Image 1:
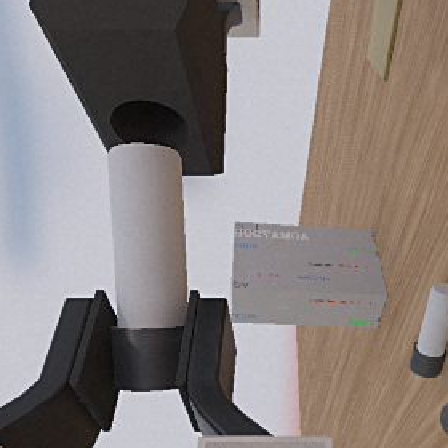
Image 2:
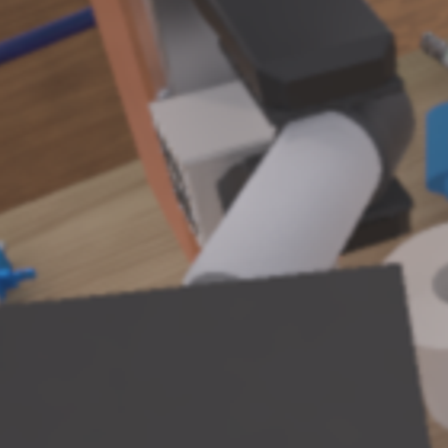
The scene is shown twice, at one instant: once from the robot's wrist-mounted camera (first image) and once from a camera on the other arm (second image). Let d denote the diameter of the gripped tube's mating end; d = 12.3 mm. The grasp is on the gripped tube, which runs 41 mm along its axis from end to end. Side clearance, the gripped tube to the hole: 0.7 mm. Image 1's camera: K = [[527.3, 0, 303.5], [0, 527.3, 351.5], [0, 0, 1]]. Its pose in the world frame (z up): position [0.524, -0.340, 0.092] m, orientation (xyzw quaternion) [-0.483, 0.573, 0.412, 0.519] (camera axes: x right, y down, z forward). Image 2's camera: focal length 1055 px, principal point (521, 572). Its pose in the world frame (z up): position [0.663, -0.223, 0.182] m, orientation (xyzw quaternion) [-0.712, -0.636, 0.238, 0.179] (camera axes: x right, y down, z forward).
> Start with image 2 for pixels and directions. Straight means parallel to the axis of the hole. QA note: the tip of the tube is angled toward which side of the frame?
Left

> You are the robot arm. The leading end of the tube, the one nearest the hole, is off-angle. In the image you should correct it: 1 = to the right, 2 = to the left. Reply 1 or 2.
1
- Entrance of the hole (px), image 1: (151, 128)
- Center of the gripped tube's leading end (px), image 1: (144, 152)
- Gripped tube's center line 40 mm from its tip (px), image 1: (157, 380)
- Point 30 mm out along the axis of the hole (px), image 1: (137, 282)
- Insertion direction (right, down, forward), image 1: [-0.01, -0.96, 0.28]
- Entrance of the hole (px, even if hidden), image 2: (252, 355)
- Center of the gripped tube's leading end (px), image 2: (235, 315)
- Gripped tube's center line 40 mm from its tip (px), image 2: (358, 114)
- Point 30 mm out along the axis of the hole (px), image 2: (247, 182)
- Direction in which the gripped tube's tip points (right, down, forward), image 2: [-0.24, 0.78, -0.58]
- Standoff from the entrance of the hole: 6.3 mm
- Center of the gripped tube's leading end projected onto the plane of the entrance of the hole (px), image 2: (235, 356)
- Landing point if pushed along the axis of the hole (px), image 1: (147, 121)

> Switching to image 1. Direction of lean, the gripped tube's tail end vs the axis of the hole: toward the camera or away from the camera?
Away

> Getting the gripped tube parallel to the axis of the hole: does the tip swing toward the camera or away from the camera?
Away
